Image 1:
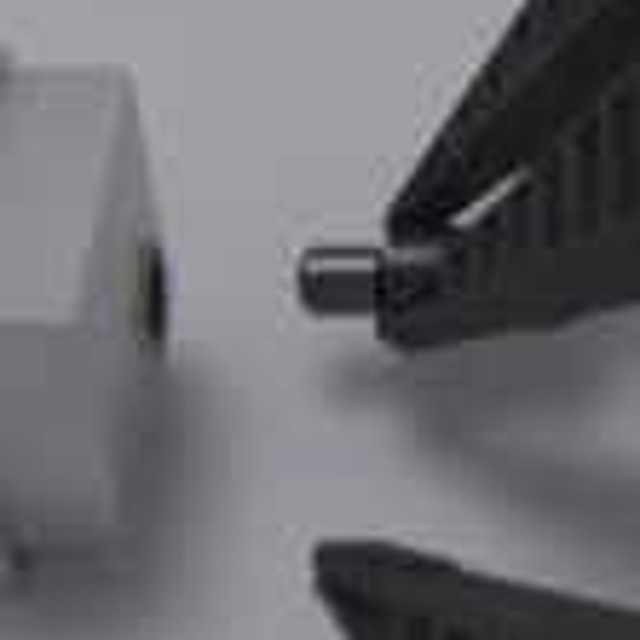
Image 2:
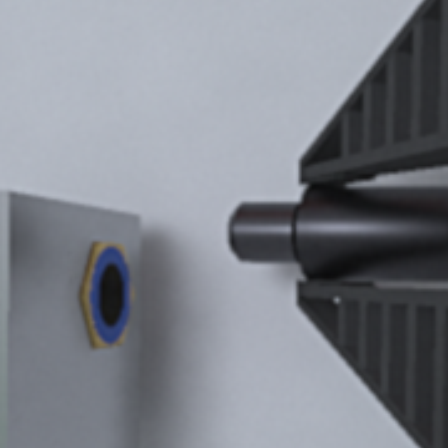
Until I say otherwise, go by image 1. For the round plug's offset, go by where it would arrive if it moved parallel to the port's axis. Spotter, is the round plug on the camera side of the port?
No

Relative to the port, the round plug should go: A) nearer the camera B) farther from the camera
A

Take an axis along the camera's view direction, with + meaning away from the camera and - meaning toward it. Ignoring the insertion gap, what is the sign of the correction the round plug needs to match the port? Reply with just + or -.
-

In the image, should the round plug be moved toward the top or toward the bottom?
Bottom

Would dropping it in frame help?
Yes

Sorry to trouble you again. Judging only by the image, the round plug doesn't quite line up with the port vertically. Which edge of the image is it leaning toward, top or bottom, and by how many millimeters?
Top, 3.4 mm
